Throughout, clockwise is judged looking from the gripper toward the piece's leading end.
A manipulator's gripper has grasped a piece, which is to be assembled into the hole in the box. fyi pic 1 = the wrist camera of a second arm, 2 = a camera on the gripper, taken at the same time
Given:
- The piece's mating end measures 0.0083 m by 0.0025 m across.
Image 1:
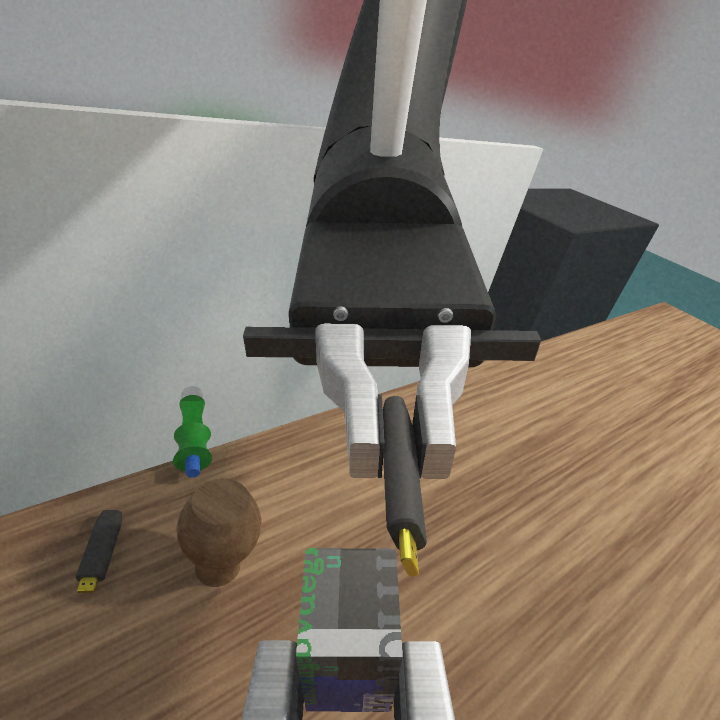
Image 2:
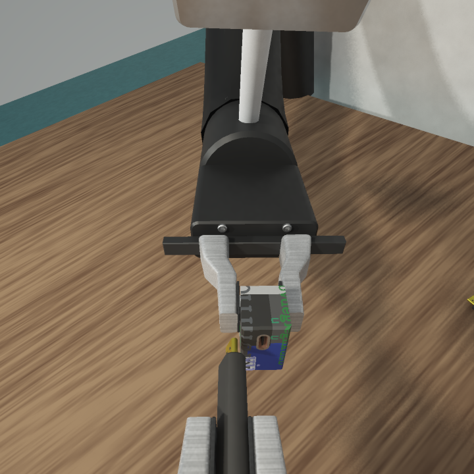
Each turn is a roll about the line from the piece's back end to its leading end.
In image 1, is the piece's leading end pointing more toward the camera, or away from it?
toward

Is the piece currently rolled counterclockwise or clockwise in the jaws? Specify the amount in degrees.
19 degrees clockwise

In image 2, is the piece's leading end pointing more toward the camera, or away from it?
away

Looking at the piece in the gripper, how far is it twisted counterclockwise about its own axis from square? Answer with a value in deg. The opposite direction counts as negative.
-19
